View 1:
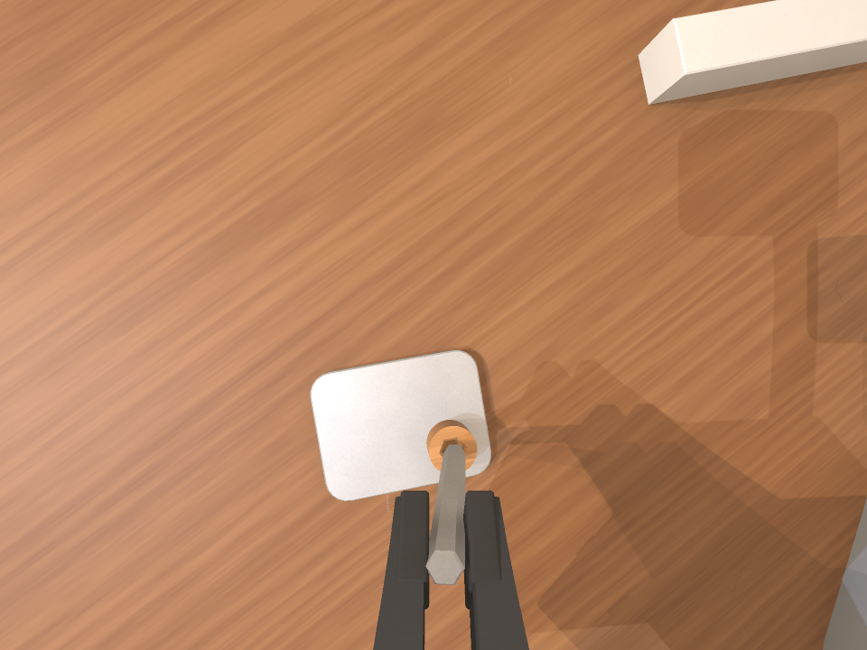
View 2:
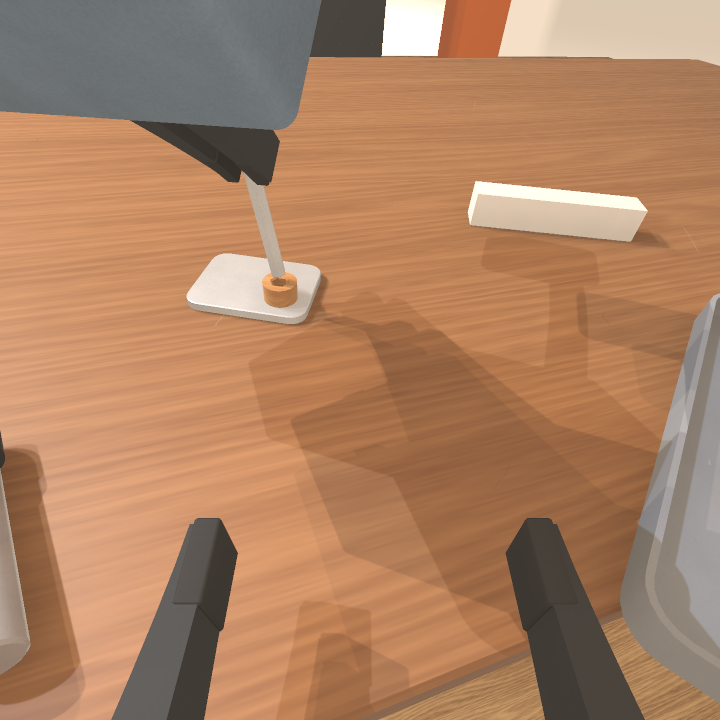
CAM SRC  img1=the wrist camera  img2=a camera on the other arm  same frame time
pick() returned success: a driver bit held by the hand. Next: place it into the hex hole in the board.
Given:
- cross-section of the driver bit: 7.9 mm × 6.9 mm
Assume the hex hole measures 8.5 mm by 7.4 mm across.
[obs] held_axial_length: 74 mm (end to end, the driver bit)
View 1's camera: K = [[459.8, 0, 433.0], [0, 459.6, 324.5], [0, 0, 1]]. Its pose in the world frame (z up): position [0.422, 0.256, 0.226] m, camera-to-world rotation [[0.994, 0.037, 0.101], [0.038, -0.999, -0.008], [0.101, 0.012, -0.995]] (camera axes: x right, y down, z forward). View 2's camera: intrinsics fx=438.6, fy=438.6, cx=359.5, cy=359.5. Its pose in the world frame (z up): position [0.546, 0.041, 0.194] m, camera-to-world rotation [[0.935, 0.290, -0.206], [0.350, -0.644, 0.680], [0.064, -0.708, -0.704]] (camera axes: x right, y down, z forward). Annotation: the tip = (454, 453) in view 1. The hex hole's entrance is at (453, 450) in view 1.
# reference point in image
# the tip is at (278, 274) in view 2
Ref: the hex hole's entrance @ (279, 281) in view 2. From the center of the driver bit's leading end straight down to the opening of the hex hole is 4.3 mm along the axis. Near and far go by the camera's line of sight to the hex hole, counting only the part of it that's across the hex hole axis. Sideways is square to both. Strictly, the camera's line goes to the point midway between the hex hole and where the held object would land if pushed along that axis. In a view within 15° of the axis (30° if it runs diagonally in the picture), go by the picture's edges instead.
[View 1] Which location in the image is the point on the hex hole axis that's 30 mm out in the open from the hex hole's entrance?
(467, 478)

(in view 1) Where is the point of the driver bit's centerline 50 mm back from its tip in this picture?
(449, 515)

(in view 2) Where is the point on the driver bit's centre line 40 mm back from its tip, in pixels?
(258, 197)

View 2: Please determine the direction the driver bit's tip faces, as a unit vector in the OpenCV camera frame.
[0.10, 0.73, 0.67]

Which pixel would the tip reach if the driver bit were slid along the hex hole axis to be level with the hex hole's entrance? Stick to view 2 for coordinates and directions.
(279, 281)

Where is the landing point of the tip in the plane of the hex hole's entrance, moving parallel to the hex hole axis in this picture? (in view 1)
(452, 450)

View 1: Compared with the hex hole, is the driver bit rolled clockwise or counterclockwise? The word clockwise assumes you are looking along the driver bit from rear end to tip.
clockwise

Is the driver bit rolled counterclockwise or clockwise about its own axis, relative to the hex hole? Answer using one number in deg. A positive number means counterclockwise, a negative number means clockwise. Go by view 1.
-10

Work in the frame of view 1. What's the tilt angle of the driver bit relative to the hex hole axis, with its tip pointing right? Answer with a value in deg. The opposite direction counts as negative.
+9
